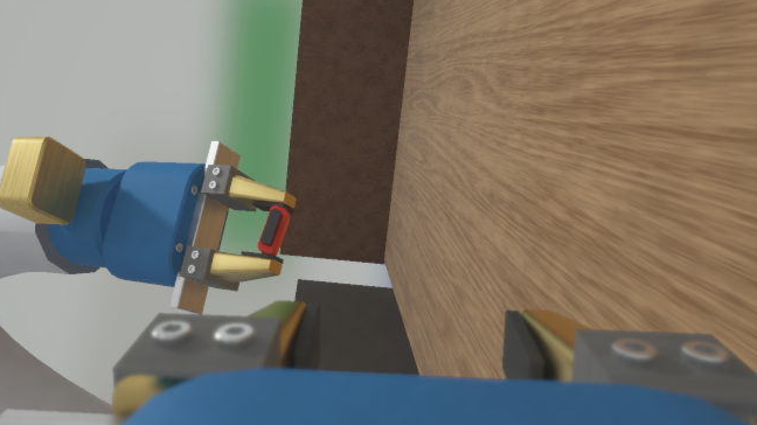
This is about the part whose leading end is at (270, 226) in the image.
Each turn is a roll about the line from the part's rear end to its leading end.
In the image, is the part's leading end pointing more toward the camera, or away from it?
toward
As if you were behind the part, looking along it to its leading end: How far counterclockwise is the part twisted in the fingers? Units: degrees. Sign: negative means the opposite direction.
+7
